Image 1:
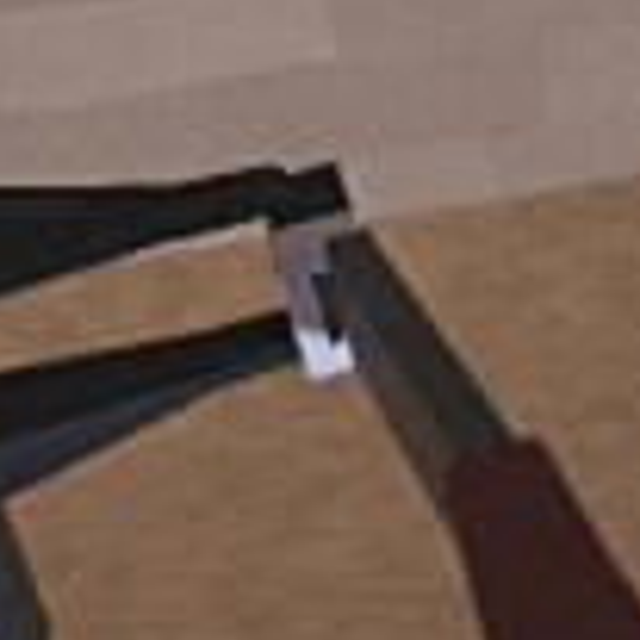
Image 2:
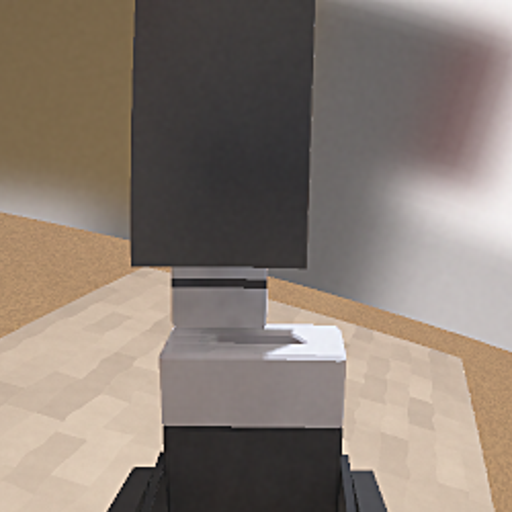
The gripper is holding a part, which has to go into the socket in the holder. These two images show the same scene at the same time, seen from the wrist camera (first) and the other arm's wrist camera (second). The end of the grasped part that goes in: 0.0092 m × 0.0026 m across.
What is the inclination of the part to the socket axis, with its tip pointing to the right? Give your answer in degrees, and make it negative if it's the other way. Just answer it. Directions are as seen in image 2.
-1

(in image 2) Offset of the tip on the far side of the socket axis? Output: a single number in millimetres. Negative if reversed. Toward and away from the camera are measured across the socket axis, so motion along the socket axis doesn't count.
2.6

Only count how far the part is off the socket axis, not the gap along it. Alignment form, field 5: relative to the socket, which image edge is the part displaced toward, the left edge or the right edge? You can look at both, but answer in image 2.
Left edge

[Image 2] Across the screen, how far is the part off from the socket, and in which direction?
3.3 mm to the left

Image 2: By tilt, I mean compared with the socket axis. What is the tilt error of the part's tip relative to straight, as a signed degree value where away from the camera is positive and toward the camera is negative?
-7°

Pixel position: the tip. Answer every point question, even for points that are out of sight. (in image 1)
[347, 278]

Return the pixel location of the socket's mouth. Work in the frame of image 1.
[334, 308]

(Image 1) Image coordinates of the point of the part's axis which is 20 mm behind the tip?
[393, 351]

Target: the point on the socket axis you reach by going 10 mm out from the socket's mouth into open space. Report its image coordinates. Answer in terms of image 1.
[343, 346]

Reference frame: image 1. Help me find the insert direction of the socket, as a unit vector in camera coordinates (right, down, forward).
[0.02, -0.28, 0.96]

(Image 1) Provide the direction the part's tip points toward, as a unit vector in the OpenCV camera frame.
[-0.11, -0.24, 0.96]

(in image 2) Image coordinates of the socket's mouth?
[254, 338]

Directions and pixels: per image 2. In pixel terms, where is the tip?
[219, 325]

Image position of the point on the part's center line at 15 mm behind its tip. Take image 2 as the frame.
[222, 171]

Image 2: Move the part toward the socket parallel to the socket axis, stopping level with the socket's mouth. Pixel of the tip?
[220, 330]

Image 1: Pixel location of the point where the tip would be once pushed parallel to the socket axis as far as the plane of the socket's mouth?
[346, 276]

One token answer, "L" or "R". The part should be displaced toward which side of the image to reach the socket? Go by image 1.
L

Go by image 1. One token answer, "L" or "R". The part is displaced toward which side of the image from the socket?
R
